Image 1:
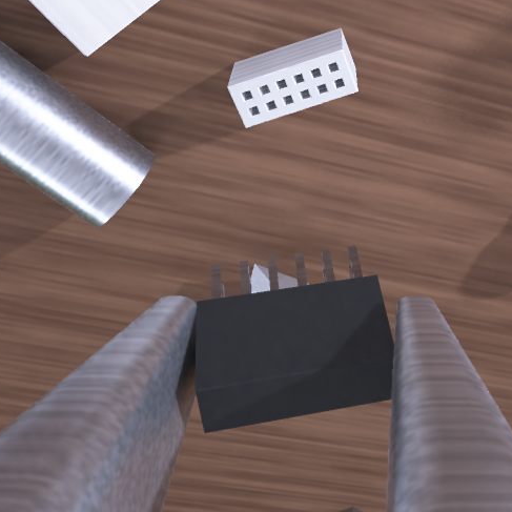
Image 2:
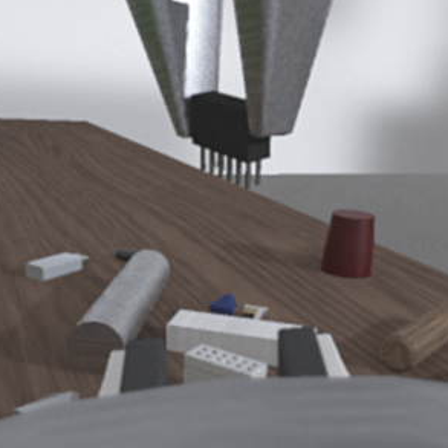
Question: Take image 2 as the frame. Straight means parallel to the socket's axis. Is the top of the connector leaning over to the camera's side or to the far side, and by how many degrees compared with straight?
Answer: To the camera's side, 11 degrees.

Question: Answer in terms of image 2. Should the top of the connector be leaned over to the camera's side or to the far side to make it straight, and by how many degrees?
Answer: To the far side, 11 degrees.

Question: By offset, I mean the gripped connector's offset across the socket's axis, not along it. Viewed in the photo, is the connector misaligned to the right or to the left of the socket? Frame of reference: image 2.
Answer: Left

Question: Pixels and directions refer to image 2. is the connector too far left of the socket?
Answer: yes

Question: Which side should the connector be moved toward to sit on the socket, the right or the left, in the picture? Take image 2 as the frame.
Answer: right

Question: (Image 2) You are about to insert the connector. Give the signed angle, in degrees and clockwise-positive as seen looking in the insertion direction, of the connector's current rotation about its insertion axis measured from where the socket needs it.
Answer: +17°

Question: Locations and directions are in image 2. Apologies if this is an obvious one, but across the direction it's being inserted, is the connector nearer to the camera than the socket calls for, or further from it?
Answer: nearer

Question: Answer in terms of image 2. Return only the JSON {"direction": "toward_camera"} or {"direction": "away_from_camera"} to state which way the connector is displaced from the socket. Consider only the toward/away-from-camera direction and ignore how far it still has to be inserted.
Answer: {"direction": "toward_camera"}

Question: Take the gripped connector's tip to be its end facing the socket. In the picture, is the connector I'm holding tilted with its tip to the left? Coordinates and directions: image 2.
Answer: No

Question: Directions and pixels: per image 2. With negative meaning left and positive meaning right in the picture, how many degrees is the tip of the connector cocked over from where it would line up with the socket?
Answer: 3°

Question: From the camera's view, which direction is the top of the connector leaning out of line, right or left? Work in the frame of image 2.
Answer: Left
